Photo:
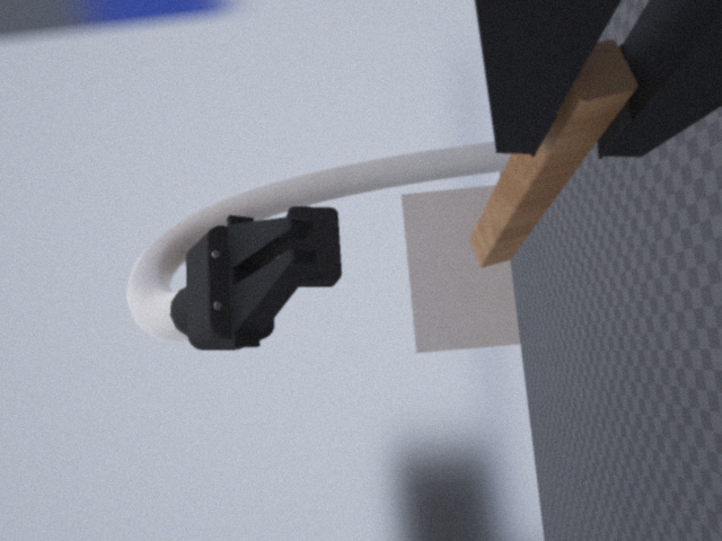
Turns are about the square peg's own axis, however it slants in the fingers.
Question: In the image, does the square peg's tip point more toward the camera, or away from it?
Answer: away

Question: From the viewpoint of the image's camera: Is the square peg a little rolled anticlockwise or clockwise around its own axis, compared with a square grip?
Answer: anticlockwise
